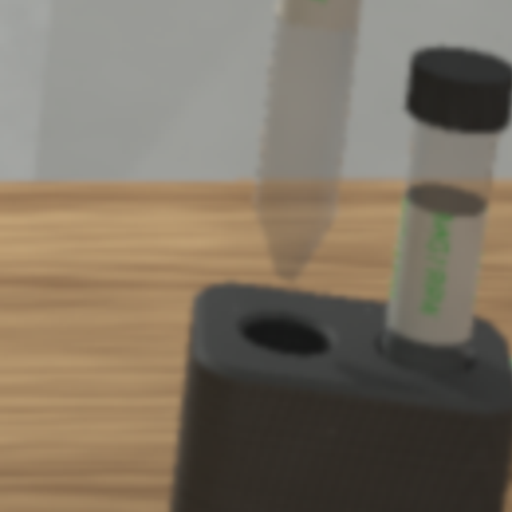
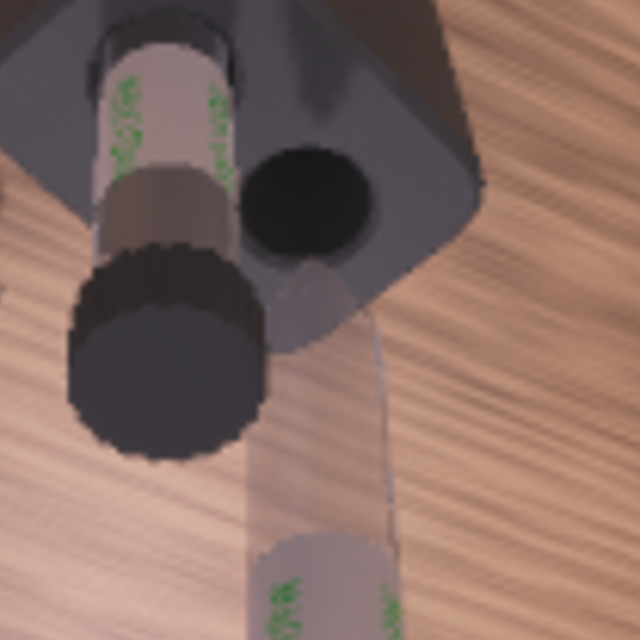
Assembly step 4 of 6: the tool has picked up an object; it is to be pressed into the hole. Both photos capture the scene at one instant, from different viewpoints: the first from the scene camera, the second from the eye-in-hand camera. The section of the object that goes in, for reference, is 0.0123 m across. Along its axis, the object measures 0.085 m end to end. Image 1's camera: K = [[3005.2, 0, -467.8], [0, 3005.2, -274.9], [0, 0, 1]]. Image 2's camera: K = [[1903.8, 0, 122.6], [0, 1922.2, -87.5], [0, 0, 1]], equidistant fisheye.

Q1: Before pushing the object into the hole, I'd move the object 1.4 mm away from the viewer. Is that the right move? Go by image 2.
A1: Not yet. That move goes the wrong way. Swing the object's back end 3° to the right, pivoting on its tip. Shift the object 1.4 mm toward the viewer. Then guide it straight in.
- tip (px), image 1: (286, 277)
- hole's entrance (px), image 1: (287, 332)
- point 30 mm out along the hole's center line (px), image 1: (309, 153)
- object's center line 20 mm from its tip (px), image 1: (301, 154)
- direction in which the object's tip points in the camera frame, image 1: [-0.06, 0.98, 0.20]
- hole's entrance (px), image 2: (306, 209)
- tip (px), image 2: (311, 271)
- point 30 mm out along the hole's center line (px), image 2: (328, 397)
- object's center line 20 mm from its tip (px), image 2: (317, 407)
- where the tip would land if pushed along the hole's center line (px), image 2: (305, 221)
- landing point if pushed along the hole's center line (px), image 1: (280, 329)
